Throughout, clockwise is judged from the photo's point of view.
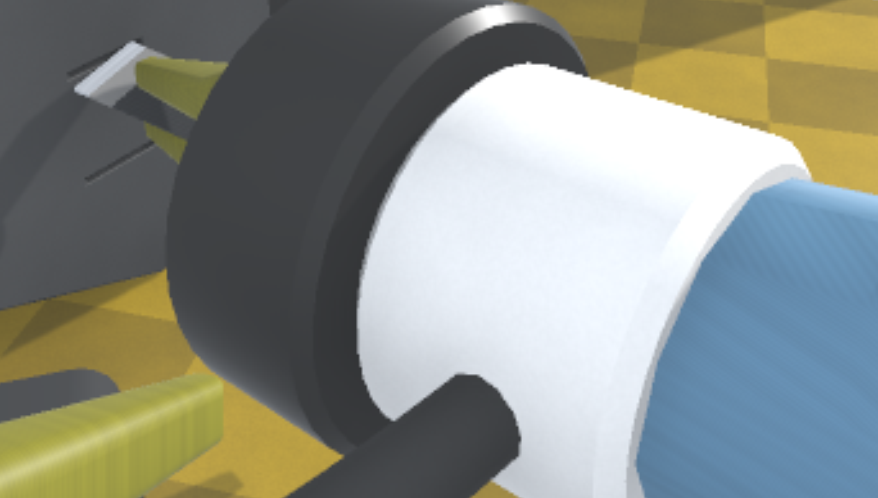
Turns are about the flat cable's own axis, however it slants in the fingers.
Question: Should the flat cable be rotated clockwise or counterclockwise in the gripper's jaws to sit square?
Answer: clockwise
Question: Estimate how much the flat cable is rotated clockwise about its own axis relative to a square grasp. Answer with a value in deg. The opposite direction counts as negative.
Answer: -7
